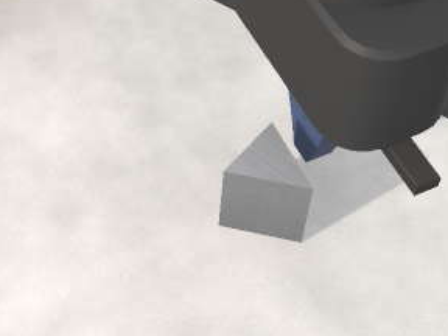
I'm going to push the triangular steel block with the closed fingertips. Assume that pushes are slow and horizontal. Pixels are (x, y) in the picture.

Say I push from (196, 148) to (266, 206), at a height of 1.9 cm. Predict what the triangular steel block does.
It slides, and turns counterclockwise by about 55° (seen from above).
